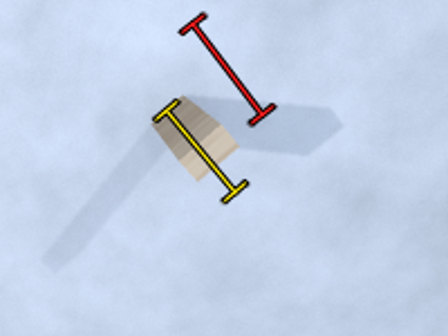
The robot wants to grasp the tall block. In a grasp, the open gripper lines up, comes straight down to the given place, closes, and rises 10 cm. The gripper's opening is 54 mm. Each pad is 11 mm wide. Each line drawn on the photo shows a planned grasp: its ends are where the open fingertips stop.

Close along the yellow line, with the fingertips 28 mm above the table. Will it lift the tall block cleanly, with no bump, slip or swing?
Yes.
